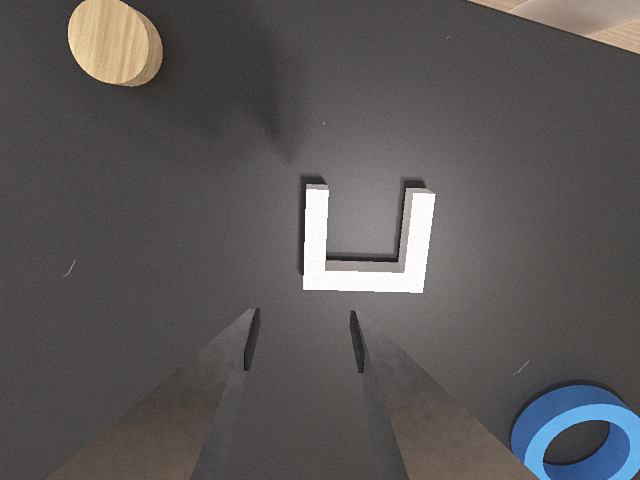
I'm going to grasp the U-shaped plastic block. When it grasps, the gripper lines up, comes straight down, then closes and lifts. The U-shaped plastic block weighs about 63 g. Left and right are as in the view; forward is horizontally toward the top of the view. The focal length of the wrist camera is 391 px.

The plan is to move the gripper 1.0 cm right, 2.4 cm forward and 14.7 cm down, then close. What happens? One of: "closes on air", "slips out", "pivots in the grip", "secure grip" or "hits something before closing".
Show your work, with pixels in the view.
Open fingertips: (298, 186) and (345, 188)
Their height above the table: 0.8 cm
Way in: clear.
The fingers overlap it by 1.5 cm from their tips.
Width at the pads: 1.4 cm
Once gripped, the pads press on it head-on.
Weight: about 63 g
Center of mass: (364, 249), 5.8 cm horizontally from the middle of where it's gripped
The pads can hold that.
Answer: secure grip

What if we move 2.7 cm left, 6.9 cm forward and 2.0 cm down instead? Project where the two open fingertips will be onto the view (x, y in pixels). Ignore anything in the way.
(187, 126) and (277, 129)

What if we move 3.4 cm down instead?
(269, 280) and (343, 282)

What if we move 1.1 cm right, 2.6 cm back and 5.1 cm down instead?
(295, 313) and (360, 314)
